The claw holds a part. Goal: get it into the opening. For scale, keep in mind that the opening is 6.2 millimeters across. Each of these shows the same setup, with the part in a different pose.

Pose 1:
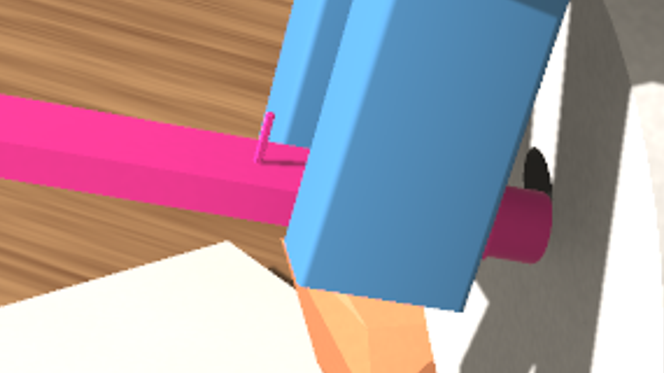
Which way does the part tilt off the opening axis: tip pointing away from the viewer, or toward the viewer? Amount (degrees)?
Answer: 0 degrees
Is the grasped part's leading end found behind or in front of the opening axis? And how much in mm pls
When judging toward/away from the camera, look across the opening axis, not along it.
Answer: in front, 3.6 mm
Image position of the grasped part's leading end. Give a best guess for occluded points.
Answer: (539, 228)
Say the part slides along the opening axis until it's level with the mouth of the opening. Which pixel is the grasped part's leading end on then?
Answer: (558, 226)

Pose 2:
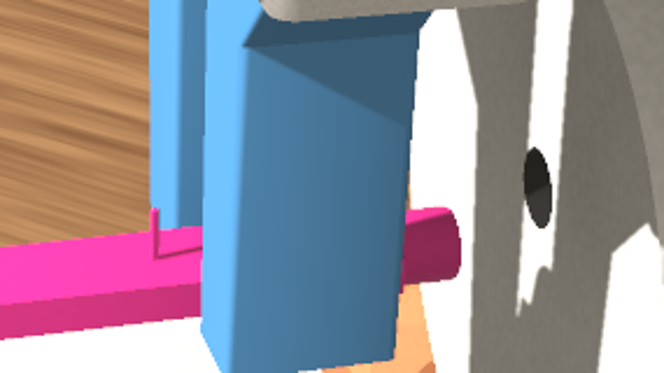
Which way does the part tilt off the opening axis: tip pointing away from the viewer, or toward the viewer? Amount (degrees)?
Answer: 0 degrees
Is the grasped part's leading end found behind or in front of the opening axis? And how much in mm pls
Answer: in front, 4.1 mm
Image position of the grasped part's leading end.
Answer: (450, 242)
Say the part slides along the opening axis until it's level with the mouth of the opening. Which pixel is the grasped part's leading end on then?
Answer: (561, 230)

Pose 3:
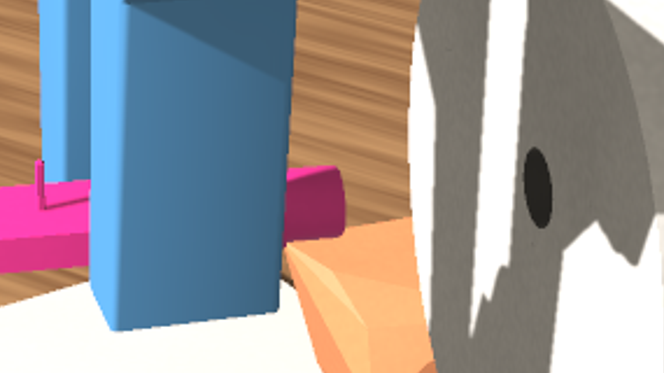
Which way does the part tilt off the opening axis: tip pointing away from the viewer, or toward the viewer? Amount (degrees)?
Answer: toward, 4 degrees
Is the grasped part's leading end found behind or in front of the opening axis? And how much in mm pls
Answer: behind, 1.5 mm
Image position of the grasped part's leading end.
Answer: (338, 201)
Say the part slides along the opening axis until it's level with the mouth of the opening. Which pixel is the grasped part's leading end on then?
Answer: (530, 180)

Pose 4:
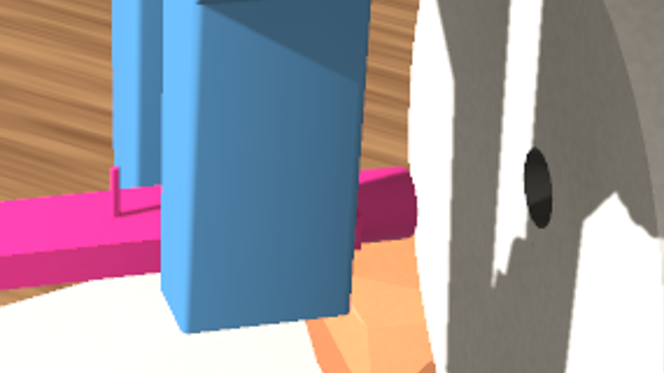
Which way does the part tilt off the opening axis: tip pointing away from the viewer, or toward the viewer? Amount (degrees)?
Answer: 0 degrees
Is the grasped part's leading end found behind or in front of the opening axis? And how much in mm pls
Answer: 0.0 mm
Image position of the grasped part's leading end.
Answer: (406, 202)
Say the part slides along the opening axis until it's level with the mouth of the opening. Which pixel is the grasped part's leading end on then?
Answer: (537, 188)

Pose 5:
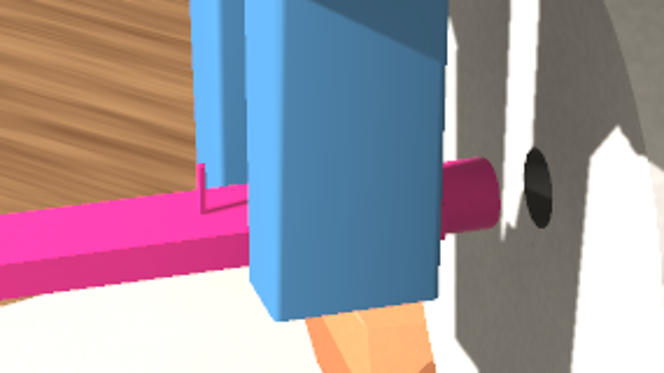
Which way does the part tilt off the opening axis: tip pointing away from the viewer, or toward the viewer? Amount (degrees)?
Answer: toward, 1 degree
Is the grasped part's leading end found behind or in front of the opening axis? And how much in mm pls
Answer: 0.0 mm
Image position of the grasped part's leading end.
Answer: (488, 192)
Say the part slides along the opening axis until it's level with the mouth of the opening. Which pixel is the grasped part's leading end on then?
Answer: (538, 187)

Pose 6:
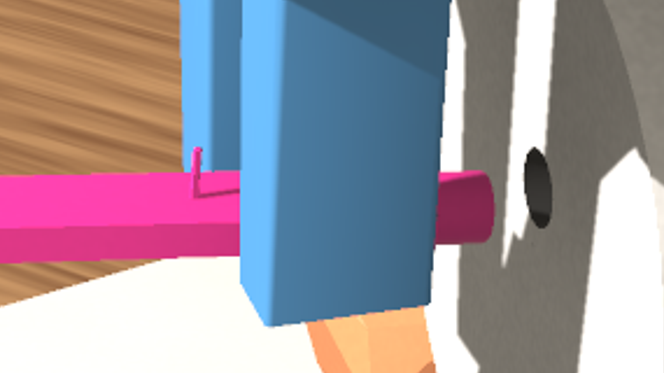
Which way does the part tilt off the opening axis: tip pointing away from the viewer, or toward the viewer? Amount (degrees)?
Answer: toward, 1 degree
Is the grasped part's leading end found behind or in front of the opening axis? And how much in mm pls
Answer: in front, 1.6 mm
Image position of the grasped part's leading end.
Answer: (483, 206)
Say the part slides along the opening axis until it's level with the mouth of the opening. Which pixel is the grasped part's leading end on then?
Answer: (546, 200)

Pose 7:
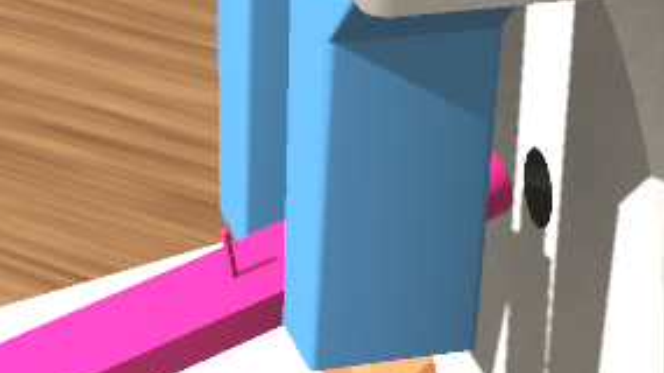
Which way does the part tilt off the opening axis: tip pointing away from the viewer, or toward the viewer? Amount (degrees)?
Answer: away, 7 degrees
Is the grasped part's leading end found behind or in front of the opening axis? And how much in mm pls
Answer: in front, 0.7 mm
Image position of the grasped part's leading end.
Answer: (493, 179)
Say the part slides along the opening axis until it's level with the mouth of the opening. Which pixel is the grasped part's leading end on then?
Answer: (539, 174)

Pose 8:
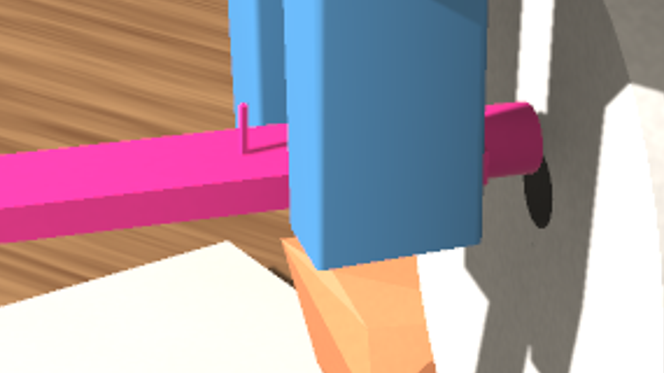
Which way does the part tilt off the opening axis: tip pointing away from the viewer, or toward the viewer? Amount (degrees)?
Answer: 0 degrees
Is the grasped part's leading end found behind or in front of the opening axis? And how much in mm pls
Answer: in front, 2.9 mm
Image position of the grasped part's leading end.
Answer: (530, 136)
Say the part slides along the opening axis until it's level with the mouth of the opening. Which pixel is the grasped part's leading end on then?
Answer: (545, 135)
